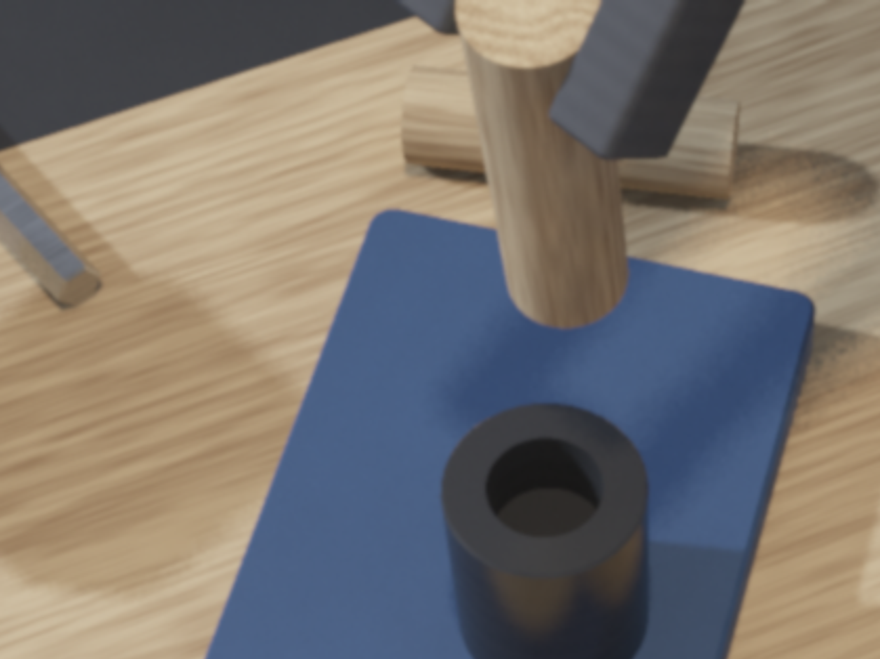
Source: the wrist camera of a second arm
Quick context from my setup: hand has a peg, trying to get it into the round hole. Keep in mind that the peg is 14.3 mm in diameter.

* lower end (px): (567, 274)
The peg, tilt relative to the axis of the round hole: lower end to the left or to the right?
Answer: right
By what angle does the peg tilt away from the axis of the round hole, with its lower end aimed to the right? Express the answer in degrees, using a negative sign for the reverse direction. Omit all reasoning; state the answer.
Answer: 3
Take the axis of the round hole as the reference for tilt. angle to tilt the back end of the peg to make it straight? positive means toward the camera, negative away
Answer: -6°
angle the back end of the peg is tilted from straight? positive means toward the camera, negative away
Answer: +6°
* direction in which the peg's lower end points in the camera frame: [0.03, 0.32, 0.95]
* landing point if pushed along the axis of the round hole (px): (573, 386)
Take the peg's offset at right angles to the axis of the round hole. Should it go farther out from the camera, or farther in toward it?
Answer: Farther in toward the camera, 14.7 mm.
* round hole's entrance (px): (544, 487)
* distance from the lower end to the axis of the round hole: 15.3 mm
